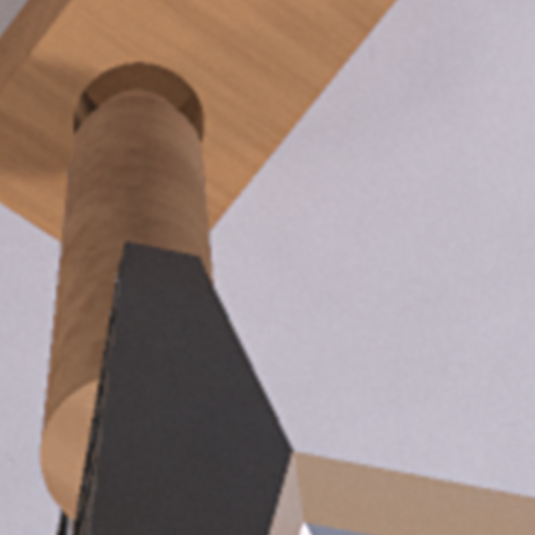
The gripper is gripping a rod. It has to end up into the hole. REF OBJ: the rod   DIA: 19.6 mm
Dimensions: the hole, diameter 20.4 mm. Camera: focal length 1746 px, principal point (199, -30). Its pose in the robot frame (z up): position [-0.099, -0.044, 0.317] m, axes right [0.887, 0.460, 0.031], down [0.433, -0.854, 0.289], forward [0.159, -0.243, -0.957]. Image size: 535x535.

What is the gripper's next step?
It's lined up and straight, so guide it straight in.
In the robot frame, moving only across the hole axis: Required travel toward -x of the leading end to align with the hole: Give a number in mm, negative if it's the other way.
-0.3
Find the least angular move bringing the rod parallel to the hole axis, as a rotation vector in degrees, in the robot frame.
[0, 0, 0]
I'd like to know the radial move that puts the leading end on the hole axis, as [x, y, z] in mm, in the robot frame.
[0.3, 0.1, 0.0]
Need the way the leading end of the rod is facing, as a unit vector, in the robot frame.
[0.00, 0.00, -1.00]
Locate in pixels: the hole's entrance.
(139, 124)
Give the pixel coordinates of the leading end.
(136, 129)
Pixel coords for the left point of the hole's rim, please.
(73, 123)
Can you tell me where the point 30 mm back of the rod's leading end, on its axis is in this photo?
(136, 212)
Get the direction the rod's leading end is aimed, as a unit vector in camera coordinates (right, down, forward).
[-0.03, -0.29, 0.96]
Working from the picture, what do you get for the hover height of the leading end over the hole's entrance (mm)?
2.4 mm
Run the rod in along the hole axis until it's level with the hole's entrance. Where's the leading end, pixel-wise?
(136, 124)
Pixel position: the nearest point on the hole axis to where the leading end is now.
(139, 130)
